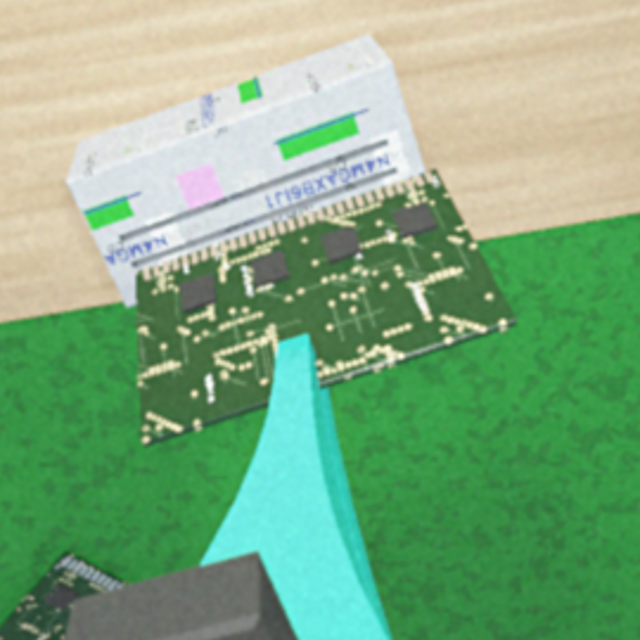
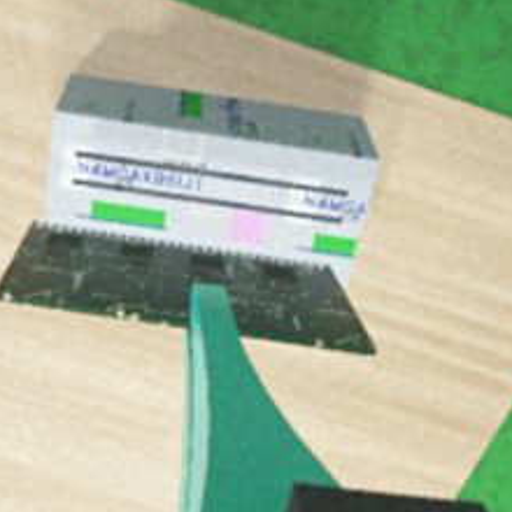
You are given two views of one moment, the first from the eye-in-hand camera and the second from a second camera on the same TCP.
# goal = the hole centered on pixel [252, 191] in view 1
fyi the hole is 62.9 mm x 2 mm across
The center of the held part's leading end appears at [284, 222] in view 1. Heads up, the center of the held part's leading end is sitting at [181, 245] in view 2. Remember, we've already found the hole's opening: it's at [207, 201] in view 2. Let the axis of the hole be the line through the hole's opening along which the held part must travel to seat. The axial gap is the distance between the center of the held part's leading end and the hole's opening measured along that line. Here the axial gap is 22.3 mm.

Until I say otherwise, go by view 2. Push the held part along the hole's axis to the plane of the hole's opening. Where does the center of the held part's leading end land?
[184, 198]
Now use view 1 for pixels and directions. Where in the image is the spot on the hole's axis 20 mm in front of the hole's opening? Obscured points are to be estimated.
[259, 228]
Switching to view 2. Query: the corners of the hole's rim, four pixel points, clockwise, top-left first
[74, 177], [340, 216], [338, 224], [74, 185]
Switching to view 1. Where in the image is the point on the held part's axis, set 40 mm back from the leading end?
[322, 365]
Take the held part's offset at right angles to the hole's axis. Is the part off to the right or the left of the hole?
It's off to the right.
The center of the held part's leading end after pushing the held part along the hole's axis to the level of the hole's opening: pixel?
[274, 182]
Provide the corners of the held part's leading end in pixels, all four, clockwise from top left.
[139, 269], [430, 169], [432, 175], [142, 274]
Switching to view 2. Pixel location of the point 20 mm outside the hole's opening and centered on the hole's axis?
[206, 243]
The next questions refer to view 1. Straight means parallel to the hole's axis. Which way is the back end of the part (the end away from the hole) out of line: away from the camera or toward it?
Away from the camera
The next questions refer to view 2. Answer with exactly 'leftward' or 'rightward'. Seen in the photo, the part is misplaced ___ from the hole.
leftward
